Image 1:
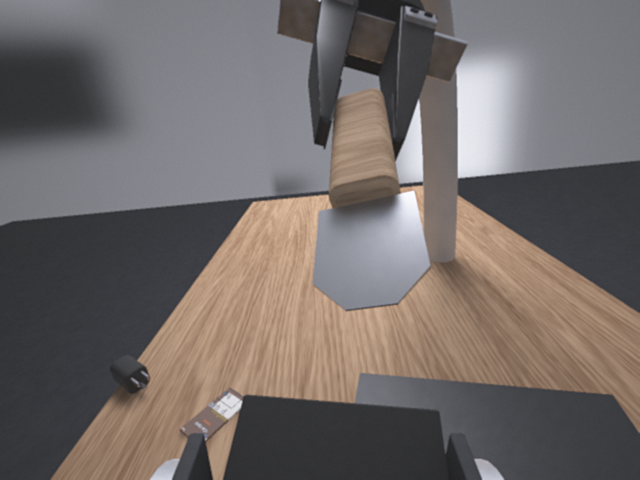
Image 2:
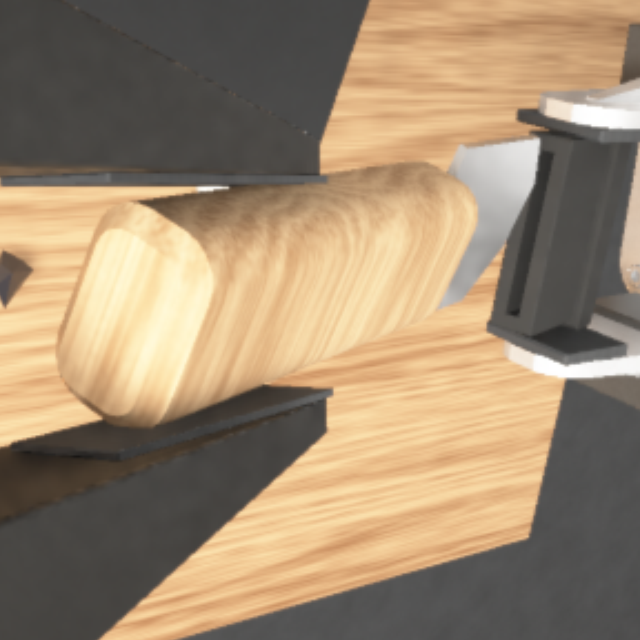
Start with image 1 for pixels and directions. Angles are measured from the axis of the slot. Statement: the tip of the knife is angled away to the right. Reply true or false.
true
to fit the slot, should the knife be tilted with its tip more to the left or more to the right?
left
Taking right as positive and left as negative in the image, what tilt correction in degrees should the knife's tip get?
-3°
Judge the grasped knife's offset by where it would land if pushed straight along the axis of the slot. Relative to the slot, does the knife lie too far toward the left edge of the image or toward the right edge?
It lies too far toward the right edge.
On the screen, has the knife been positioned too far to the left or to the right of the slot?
It has been positioned too far to the right.
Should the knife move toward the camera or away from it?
away
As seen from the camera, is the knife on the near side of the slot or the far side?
near
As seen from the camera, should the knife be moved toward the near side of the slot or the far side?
far
